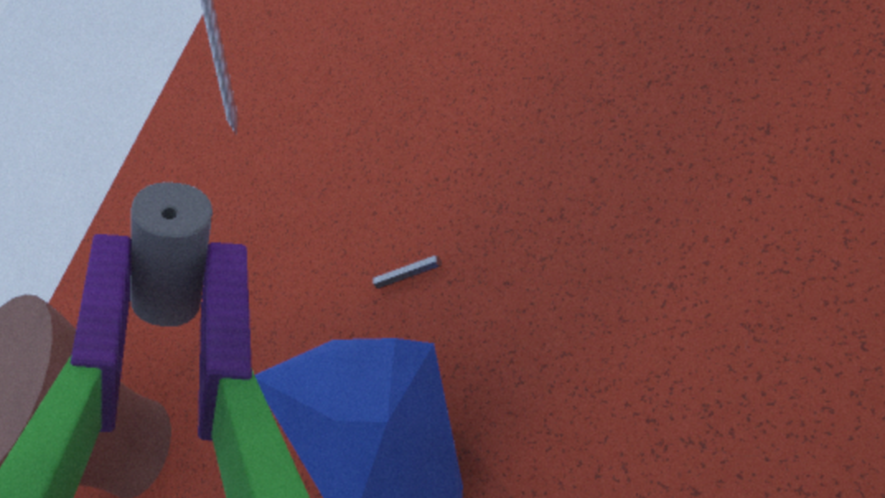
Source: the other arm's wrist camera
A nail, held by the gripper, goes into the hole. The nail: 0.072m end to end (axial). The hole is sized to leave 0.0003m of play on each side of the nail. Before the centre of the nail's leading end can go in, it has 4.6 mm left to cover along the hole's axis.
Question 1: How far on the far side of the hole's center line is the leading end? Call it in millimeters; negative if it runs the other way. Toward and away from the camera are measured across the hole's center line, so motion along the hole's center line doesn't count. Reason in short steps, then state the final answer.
Leading end at (236, 133), hole at (169, 212)
Gap along the axis ≈ 4.6 mm
Pushed straight in, it lands at (233, 150)
Its miss has a component of 68.3 px to the far side
Scale that way ≈ 3.79 px/mm
Offset = 68.3 / 3.79 = 18.0 mm
Answer: 18.0

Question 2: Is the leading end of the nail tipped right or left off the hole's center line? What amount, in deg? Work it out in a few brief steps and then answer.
Leading end at (236, 133)
20 mm back along its center line: (215, 42)
If it were straight, that would be at (248, 51)
The difference has a component of 32.6 px left
At about 5.64 px/mm, that's 32.6 / 5.64 = 5.8 mm
Its tail end leans asin(5.8 / 20) = 17° that way, so its leading end points right
Answer: 17° right

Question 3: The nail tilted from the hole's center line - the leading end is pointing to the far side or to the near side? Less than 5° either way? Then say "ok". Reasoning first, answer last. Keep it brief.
If it were straight, the nail would be seen about 47° from end-on
It's seen about 57° from end-on
Its tail end leans 57 - 47 = 10° to the far side, so its leading end points to the near side
Answer: near side
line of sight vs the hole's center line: 41°
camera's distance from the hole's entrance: 14.8 cm
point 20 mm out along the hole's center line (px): (174, 134)
